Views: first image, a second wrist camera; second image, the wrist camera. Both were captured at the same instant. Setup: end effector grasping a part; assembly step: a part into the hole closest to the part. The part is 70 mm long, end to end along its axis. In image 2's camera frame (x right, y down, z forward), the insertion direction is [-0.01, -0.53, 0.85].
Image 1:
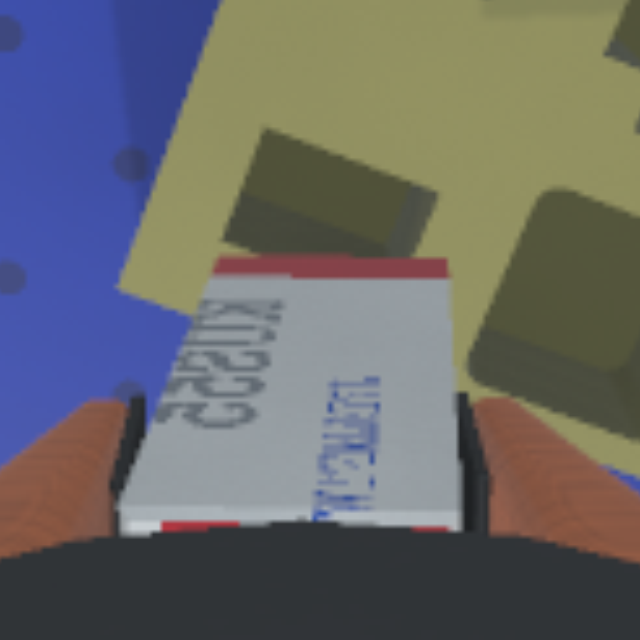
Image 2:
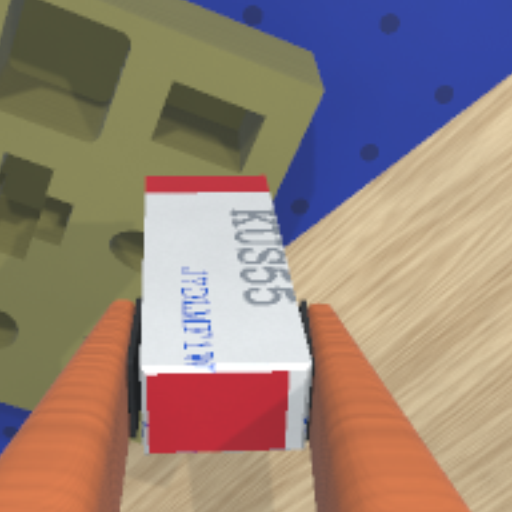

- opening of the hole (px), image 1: (330, 217)
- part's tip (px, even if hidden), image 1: (333, 325)
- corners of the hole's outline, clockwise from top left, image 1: (264, 126), (440, 193), (393, 304), (220, 241)
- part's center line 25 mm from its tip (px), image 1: (321, 403)
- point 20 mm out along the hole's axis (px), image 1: (330, 255)
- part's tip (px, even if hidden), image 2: (205, 210)
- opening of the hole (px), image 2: (207, 128)
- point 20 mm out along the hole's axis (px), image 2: (207, 158)
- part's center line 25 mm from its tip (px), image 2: (211, 266)
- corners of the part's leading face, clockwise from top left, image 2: (150, 178), (261, 177), (258, 240), (152, 241)
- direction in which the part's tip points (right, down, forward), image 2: [-0.06, -0.53, 0.85]
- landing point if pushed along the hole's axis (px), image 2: (207, 128)
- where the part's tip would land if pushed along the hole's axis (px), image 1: (331, 218)
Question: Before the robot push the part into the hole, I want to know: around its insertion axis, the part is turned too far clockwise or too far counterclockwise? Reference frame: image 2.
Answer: Too far counterclockwise
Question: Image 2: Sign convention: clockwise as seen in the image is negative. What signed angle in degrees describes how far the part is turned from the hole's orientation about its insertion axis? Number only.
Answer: 21
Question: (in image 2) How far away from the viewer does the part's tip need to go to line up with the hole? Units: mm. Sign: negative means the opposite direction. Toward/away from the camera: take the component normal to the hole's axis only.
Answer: 0.1
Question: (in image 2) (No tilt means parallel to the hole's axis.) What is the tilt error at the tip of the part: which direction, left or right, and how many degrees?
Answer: Left, 3°
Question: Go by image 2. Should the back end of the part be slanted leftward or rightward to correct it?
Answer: It should be slanted leftward.
